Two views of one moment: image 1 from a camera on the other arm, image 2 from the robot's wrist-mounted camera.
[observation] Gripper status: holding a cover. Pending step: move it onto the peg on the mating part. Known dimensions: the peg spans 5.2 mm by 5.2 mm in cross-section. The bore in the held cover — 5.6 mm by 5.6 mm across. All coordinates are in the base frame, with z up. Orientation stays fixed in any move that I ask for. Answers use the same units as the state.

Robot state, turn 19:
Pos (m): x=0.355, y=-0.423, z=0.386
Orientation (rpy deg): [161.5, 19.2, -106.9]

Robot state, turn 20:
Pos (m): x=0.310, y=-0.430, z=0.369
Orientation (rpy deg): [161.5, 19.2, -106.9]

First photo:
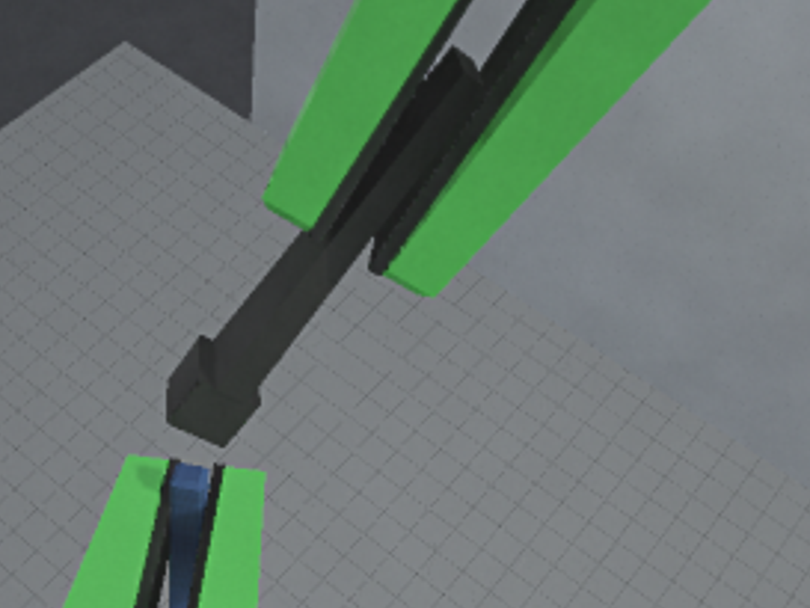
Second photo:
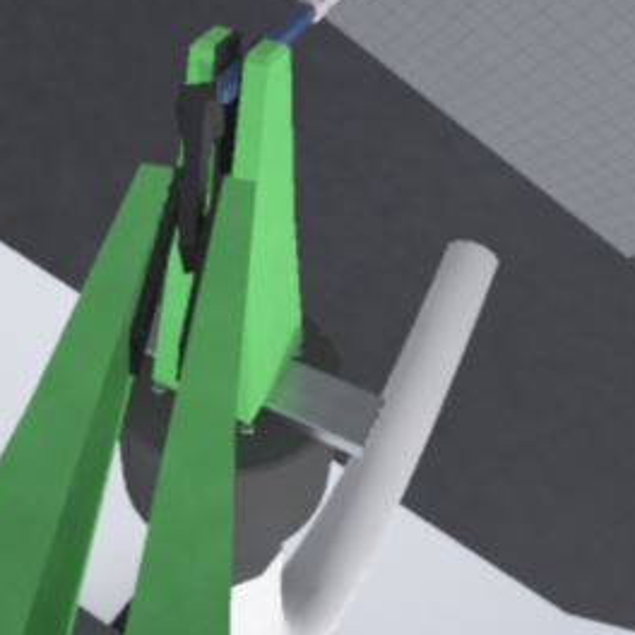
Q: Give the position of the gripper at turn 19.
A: x=0.355, y=-0.423, z=0.386
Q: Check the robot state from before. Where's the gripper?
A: x=0.310, y=-0.430, z=0.369
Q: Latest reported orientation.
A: [161.5, 19.2, -106.9]
